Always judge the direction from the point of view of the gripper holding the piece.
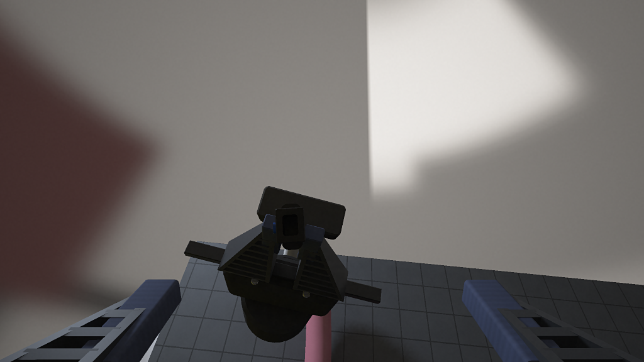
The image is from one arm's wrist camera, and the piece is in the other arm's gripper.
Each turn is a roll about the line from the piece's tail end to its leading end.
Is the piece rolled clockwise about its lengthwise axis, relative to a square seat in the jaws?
Yes

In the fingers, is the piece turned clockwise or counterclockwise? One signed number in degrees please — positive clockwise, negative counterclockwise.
+18
